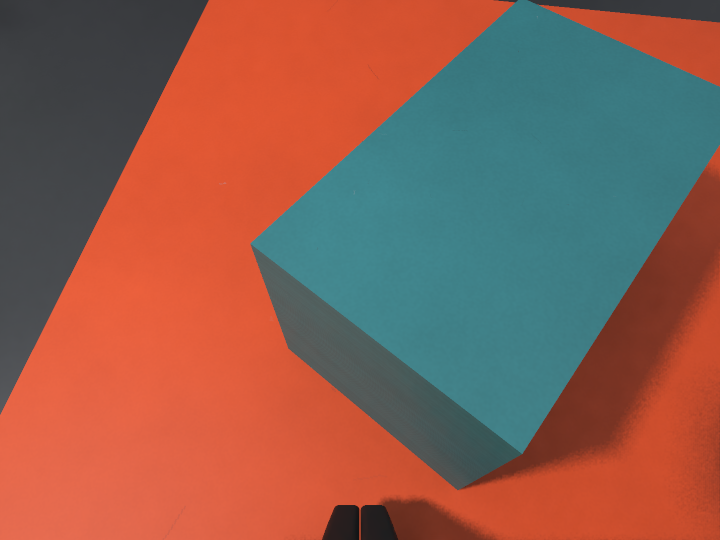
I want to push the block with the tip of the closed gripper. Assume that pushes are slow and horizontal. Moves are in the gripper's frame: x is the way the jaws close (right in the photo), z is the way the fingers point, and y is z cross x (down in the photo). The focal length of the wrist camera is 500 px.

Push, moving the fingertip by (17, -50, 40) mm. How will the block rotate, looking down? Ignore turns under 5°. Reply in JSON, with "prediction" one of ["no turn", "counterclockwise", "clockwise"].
{"prediction": "clockwise"}

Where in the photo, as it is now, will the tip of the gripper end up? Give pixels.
(419, 284)

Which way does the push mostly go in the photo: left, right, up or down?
up

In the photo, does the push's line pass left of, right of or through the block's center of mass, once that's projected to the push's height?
Left of it
